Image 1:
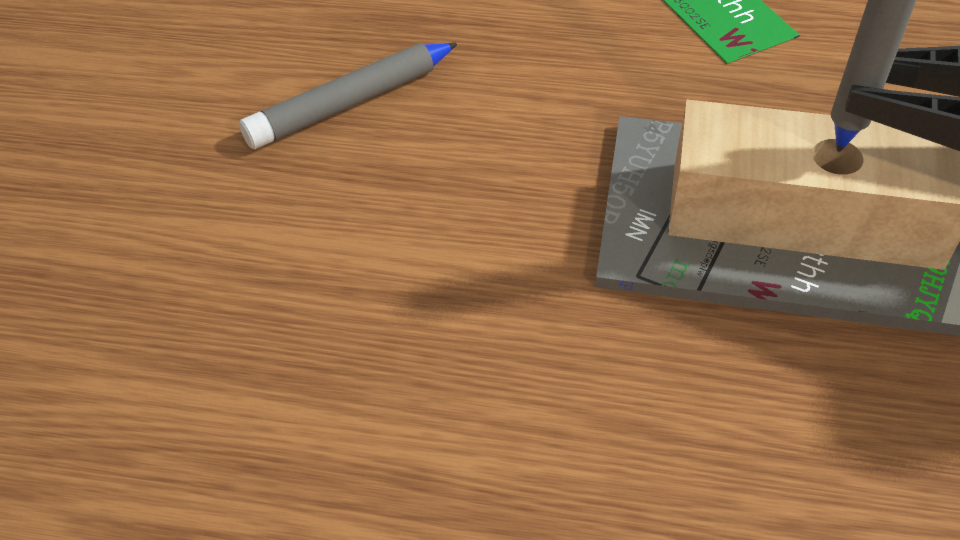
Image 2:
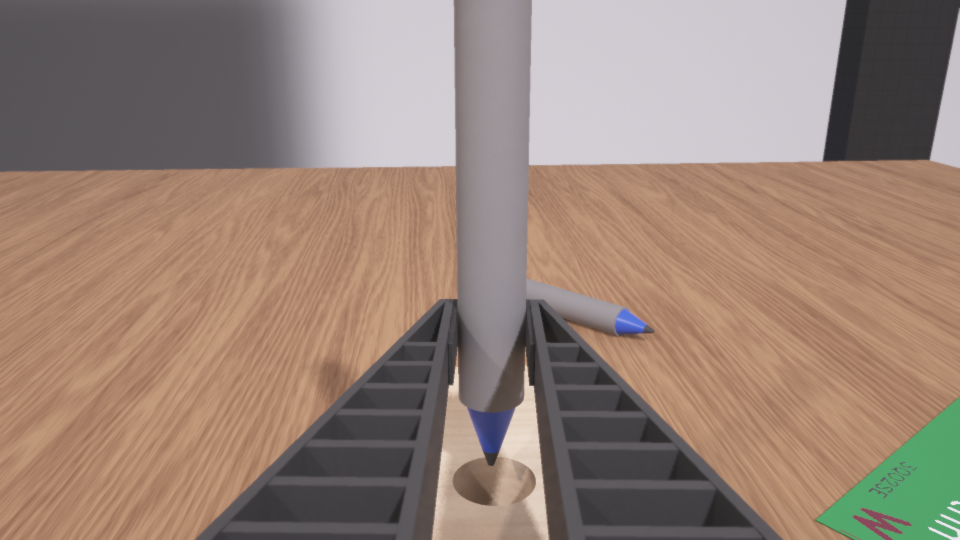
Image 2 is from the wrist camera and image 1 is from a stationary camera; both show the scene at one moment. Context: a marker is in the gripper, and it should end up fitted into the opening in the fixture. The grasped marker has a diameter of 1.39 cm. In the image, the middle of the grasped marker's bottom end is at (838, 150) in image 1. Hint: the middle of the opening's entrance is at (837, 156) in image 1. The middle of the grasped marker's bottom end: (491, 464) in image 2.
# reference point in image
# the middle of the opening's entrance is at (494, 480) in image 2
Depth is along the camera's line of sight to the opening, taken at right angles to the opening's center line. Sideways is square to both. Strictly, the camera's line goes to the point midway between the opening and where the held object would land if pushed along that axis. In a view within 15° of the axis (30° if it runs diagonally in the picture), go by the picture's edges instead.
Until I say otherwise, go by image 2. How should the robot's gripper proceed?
It's lined up and straight, so push it straight in.
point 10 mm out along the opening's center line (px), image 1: (844, 136)
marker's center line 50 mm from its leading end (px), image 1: (877, 42)
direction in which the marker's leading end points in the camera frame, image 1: [0.02, 0.63, 0.78]
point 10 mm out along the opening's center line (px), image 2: (494, 440)
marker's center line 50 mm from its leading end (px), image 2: (491, 244)
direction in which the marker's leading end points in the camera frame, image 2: [0.00, 0.95, 0.31]
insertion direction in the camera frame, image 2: [0.00, 0.95, 0.32]
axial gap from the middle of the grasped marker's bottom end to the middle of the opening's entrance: 3.7 mm
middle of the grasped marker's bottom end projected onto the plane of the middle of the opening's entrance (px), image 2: (491, 478)
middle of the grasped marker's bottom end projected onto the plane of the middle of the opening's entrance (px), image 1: (836, 157)
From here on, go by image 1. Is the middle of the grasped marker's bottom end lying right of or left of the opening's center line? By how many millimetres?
left, 0.3 mm
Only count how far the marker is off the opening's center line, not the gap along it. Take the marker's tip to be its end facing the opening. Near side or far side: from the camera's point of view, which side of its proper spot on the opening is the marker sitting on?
Near side
